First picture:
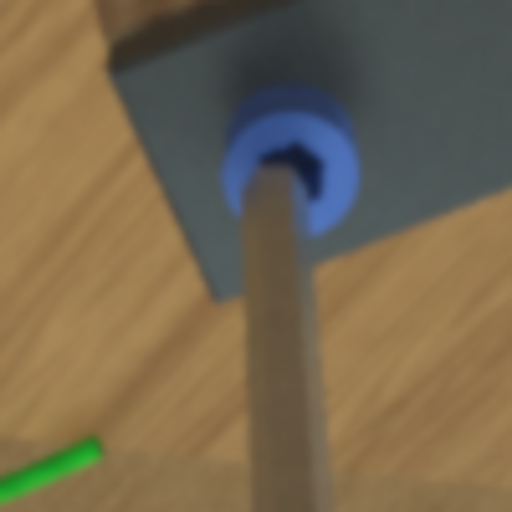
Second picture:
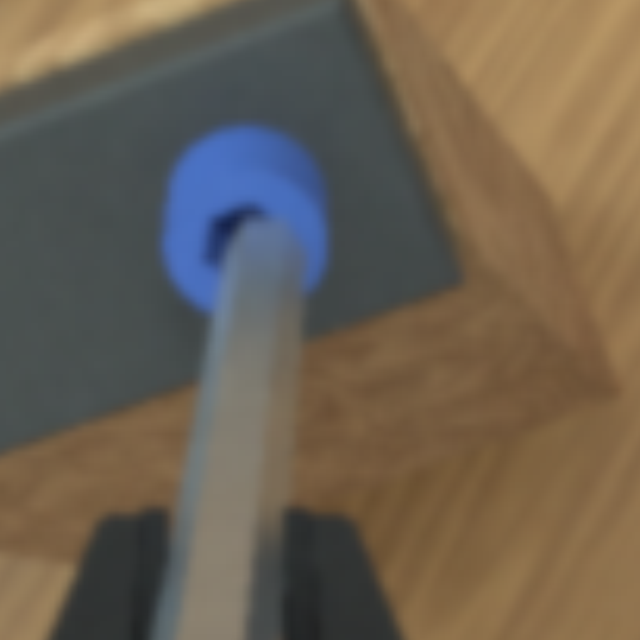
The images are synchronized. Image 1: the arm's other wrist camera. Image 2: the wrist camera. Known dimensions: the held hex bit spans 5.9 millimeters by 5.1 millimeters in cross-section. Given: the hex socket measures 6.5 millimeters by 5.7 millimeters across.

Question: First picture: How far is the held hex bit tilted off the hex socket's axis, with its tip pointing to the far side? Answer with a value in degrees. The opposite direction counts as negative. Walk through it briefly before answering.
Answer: Tip at x=273, y=189
30 mm back along its center line: x=286, y=398
If it were straight, that would be at x=276, y=332
The difference has a component of 69.4 px to the far side
At about 12.02 px/mm, that's 69.4 / 12.02 = 5.8 mm
Its rear end leans asin(5.8 / 30) = 11° that way, so its tip points to the near side
Final answer: -11
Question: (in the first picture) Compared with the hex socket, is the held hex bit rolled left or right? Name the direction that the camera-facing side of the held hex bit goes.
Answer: Right
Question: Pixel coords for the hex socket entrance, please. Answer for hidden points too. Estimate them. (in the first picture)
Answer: x=290, y=176
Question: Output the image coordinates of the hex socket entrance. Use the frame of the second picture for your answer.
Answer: x=245, y=245
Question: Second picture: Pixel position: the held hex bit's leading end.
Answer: x=266, y=252
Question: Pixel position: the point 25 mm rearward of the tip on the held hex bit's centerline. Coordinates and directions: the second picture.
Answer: x=254, y=345
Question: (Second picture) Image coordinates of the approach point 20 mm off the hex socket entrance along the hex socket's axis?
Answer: x=241, y=371
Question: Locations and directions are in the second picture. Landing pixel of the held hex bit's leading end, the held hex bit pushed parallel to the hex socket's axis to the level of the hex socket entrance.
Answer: x=266, y=240
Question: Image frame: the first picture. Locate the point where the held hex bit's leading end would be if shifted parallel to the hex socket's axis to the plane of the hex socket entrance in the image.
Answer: x=273, y=181
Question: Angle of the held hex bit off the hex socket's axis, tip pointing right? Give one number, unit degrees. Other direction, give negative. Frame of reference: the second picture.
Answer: 2
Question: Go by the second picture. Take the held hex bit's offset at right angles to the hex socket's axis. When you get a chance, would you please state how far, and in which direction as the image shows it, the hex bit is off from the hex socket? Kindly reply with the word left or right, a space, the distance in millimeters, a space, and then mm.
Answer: right 1.6 mm
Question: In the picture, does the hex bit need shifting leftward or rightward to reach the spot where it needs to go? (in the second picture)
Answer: It needs shifting leftward.
